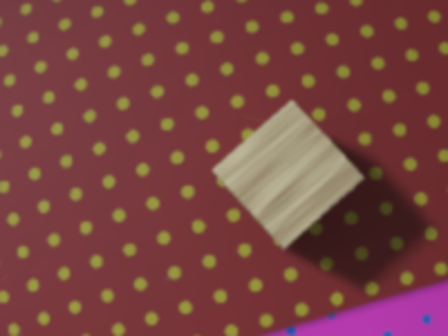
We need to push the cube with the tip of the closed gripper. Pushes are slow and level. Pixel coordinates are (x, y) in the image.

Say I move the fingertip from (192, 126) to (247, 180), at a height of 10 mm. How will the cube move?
It slides, and turns counterclockwise by about 15° (seen from above).
